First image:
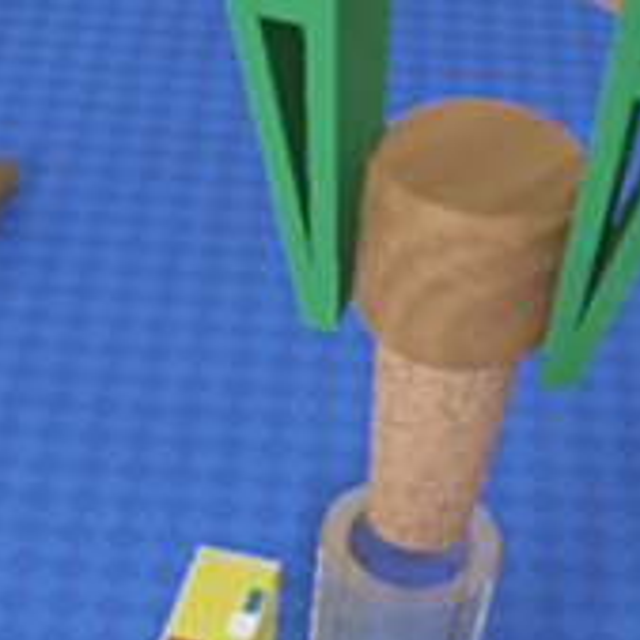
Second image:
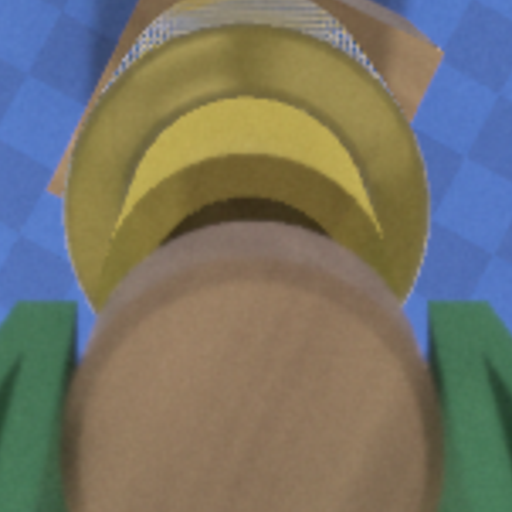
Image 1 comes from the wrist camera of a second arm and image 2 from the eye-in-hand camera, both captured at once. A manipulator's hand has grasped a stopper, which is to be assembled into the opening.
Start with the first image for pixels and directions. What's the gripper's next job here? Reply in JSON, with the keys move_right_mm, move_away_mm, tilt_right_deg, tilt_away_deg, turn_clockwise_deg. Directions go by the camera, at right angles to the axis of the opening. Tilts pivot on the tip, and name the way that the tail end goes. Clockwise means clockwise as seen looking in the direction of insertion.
{"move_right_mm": -0.3, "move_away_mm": -0.2, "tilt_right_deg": 0, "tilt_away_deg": 0, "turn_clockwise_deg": 0}
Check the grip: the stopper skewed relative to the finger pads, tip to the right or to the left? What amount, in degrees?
0.0°
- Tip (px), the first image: [418, 513]
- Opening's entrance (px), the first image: [410, 541]
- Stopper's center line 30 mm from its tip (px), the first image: [466, 242]
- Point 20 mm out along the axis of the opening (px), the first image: [438, 383]
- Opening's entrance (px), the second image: [247, 305]
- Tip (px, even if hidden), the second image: [252, 312]
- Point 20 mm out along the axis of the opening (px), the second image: [248, 370]
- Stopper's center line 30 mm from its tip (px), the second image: [252, 422]
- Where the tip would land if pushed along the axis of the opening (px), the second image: [252, 301]
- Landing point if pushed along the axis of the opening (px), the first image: [413, 540]
